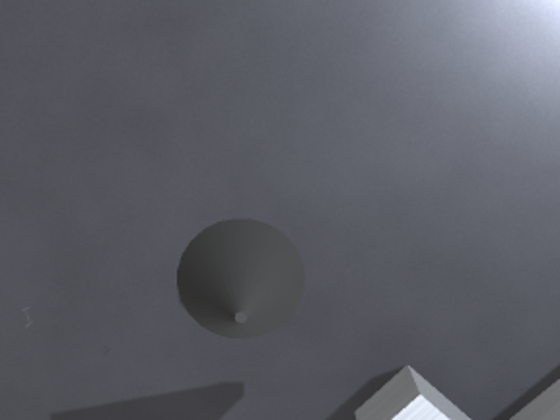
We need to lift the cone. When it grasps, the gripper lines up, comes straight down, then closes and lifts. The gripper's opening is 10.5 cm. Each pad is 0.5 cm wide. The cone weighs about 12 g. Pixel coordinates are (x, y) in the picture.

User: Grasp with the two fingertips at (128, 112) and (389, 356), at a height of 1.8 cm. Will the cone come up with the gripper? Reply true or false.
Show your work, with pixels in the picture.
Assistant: Way in: clear.
Between the pads: nothing. They close 0.8 cm to the side of it.
Answer: false
